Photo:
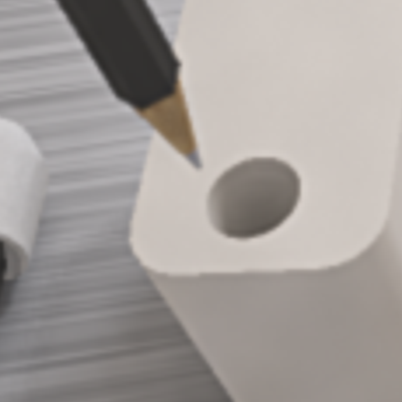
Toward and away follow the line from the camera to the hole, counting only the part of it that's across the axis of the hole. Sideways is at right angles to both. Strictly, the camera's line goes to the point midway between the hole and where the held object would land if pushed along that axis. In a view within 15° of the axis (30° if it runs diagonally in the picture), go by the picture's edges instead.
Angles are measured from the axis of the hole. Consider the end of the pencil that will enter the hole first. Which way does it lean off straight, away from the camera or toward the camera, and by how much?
Away from the camera, 3°
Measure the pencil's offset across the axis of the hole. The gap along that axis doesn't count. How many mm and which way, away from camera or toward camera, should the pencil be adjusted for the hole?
7.5 mm away from the camera.
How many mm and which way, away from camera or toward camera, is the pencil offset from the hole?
7.5 mm toward the camera.
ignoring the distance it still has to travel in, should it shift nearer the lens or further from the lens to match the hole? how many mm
further from the lens, 7.5 mm
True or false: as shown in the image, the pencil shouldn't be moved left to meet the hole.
True
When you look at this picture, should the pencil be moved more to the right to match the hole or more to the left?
right
